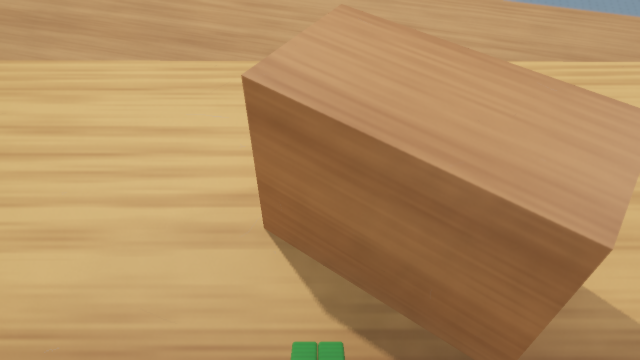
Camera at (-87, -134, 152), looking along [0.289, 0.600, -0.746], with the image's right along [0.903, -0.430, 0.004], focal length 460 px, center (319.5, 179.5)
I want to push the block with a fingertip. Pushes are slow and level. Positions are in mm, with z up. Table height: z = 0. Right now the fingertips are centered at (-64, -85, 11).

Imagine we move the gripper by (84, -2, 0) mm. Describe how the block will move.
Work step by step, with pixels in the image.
The push goes from (317, 352) to (532, 255).
In the image, it goes mostly right.
The center of mass is at (418, 183). Projected to the push's height, it's at (407, 229).
The push's line passes below the center of mass.
Pushing right, below the center of mass, turns it counterclockwise.
Answer: It slides, and turns counterclockwise by about 35° (seen from above).

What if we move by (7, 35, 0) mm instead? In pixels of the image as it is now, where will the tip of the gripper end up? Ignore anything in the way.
(293, 255)
